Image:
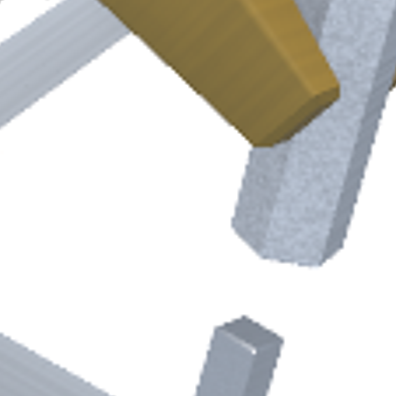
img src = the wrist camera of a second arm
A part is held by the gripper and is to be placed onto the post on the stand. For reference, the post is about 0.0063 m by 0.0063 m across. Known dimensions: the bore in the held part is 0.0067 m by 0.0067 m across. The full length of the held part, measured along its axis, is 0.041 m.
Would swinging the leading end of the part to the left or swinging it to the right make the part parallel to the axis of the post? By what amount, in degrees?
left, 1 degree
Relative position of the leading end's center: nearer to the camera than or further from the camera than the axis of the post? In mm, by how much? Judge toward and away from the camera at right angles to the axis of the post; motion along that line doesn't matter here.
further, 1 mm
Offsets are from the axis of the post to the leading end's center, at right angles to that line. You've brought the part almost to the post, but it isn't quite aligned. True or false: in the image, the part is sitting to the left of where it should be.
False
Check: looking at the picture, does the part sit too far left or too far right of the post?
Too far right
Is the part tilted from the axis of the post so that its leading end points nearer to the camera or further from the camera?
further
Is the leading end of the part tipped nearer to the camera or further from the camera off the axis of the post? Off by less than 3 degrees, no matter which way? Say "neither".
further
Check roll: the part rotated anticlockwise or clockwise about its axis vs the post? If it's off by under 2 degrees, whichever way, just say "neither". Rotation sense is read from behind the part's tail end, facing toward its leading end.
anticlockwise
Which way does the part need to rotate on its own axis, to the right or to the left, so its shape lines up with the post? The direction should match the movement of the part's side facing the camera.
left
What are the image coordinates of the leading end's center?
(286, 238)
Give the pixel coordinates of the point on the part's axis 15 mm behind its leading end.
(317, 125)
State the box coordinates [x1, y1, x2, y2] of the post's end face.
[213, 312, 286, 350]
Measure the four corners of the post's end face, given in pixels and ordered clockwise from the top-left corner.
(213, 325), (244, 312), (286, 337), (256, 350)
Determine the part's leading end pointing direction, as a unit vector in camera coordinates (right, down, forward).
[-0.19, 0.88, 0.44]
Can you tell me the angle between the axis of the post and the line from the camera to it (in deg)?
64 degrees
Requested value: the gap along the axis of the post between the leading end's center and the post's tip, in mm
12 mm
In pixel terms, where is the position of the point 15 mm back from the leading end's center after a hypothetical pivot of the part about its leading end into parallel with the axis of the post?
(321, 121)
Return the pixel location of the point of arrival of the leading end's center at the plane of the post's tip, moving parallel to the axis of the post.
(258, 330)
